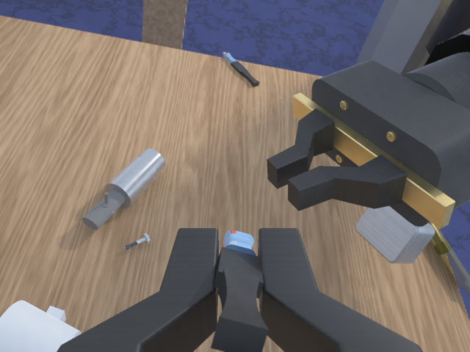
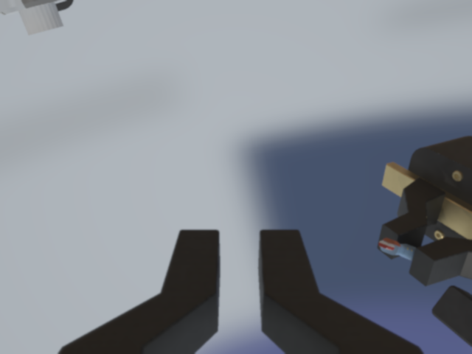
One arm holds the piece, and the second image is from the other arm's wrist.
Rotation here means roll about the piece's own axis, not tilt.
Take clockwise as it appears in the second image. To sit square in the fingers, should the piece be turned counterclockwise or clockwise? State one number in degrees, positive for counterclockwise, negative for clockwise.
-15
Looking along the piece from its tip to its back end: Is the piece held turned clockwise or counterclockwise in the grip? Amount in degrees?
Counterclockwise, 15°
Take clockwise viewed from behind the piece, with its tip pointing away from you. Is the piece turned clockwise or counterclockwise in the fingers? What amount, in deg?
Clockwise, 15°
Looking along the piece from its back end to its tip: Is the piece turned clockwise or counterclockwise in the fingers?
Clockwise
